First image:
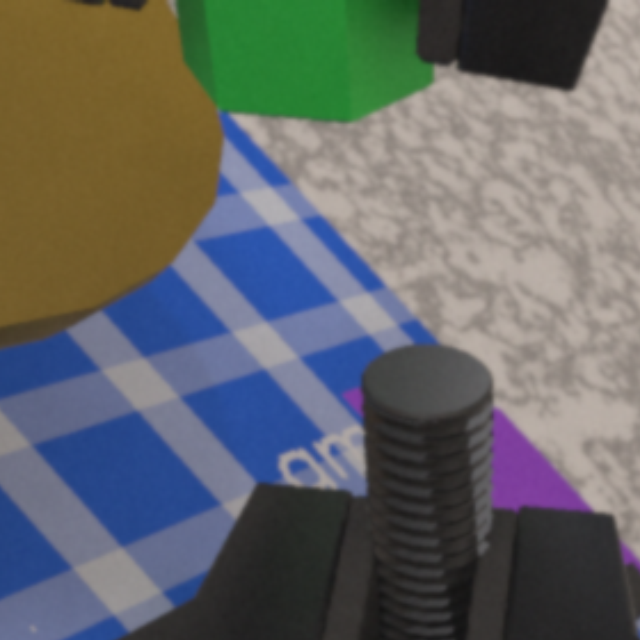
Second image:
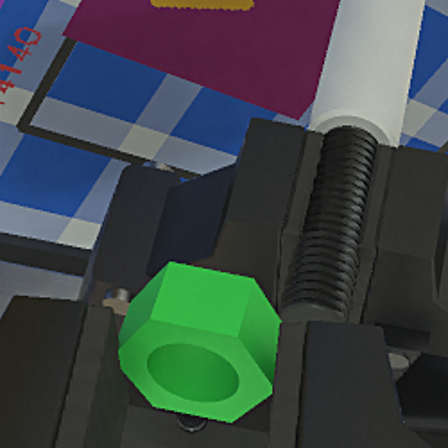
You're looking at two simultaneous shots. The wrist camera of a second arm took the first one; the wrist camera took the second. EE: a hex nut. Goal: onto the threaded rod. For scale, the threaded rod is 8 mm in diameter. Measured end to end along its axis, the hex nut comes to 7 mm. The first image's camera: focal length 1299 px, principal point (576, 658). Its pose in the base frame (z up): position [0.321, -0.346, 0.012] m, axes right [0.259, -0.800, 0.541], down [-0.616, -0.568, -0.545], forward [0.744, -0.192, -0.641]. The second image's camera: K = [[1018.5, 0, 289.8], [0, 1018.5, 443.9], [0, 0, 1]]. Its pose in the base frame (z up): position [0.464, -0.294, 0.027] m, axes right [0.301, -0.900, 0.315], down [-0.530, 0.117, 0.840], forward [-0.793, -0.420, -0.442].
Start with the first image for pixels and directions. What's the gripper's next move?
Shift the hex nut 6 mm right and 15 mm towards the camera. Then push it straight on.
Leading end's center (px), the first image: (309, 77)
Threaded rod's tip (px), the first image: (427, 377)
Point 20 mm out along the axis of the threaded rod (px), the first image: (421, 13)
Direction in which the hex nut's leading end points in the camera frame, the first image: [-0.06, 0.71, 0.70]
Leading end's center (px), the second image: (210, 315)
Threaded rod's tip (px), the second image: (310, 329)
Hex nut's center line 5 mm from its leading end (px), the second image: (197, 358)
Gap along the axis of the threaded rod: 11 mm
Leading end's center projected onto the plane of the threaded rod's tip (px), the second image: (236, 227)
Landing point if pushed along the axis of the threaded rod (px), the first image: (322, 252)
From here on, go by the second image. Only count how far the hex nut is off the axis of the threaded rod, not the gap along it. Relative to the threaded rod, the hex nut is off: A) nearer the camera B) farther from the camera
A
